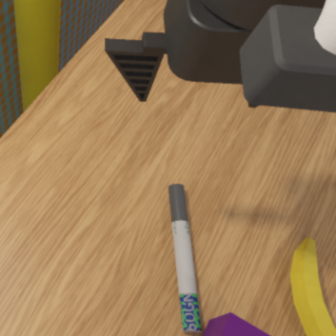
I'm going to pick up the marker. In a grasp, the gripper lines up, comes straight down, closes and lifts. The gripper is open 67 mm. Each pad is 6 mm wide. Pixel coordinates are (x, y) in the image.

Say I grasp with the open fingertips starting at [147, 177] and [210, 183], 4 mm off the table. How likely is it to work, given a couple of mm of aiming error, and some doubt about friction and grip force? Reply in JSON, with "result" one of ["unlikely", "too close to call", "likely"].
{"result": "unlikely"}
